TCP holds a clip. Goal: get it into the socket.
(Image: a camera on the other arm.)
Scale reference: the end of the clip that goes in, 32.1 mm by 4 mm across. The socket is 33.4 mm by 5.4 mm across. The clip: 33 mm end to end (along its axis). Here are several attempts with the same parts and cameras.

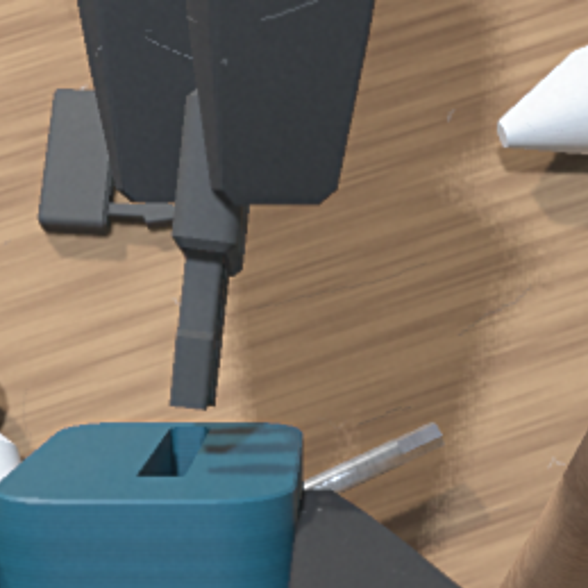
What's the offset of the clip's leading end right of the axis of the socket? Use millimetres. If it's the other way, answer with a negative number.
2.1
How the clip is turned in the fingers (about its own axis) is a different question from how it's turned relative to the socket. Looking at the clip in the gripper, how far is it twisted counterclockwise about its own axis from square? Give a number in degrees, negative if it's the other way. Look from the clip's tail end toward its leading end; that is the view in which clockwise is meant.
-21
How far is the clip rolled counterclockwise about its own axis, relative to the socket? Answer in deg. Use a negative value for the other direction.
2
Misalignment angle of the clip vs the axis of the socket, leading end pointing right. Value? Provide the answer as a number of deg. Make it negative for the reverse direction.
-8
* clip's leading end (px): (193, 406)
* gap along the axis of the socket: 5.2 mm

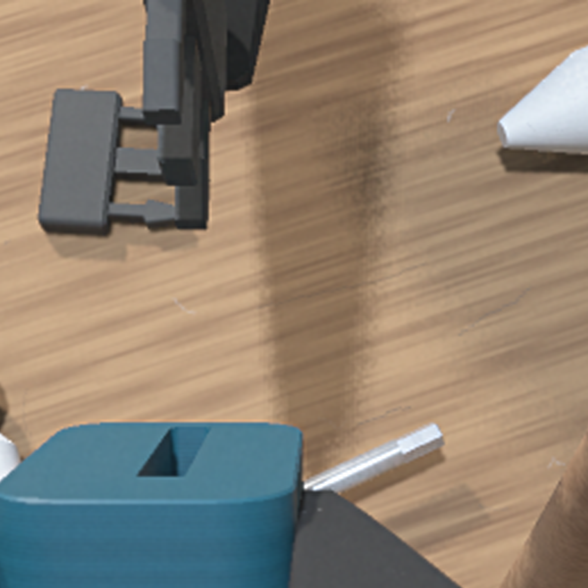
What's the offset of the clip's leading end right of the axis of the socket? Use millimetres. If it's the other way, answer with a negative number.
1.0
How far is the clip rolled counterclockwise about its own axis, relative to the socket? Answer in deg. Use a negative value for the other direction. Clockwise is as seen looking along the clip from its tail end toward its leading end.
-1
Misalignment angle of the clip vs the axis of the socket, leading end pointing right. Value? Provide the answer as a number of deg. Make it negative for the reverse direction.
-3
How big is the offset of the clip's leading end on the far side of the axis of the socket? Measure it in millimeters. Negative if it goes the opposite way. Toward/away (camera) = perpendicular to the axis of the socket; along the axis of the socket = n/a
5.8
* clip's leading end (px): (177, 175)
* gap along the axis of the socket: 31.8 mm

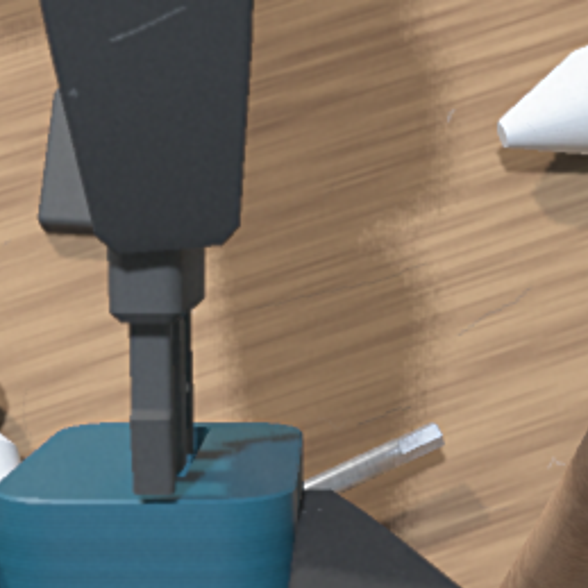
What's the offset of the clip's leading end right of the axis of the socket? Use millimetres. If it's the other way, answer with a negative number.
-1.2
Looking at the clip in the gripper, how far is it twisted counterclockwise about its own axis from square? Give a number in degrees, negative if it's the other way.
-7
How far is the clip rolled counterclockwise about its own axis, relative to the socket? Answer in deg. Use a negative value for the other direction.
2
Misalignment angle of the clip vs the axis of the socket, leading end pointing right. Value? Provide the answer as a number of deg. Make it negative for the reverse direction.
0
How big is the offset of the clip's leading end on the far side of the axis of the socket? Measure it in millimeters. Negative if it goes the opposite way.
-16.2
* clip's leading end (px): (166, 470)
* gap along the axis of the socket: 0.6 mm

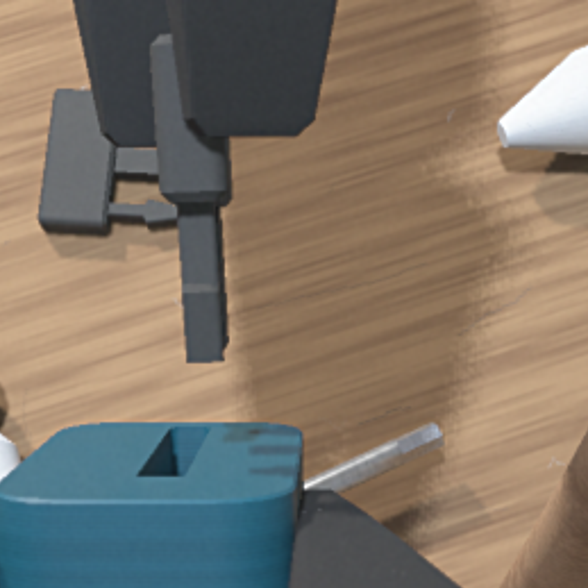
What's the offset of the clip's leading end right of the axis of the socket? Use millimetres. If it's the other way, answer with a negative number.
4.1
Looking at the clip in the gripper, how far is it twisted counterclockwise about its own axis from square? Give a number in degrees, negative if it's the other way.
-18
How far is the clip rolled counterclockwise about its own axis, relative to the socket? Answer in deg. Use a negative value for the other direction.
3
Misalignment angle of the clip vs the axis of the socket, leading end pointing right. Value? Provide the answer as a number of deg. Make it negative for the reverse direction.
2
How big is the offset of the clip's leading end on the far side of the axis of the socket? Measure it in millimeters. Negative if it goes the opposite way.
-0.5
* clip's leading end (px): (209, 352)
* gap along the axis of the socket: 11.6 mm

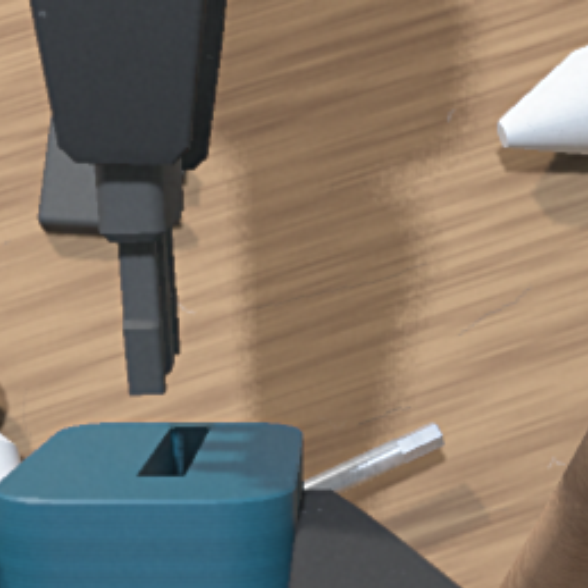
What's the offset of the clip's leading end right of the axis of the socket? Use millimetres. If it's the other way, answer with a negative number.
-2.1
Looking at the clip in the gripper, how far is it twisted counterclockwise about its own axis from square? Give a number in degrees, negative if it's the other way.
0
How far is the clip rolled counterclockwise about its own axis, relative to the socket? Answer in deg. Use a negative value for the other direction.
3
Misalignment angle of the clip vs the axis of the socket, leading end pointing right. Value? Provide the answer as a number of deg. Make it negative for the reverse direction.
2
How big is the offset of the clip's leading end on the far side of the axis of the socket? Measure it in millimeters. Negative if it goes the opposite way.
3.2
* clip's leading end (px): (156, 372)
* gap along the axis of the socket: 8.9 mm
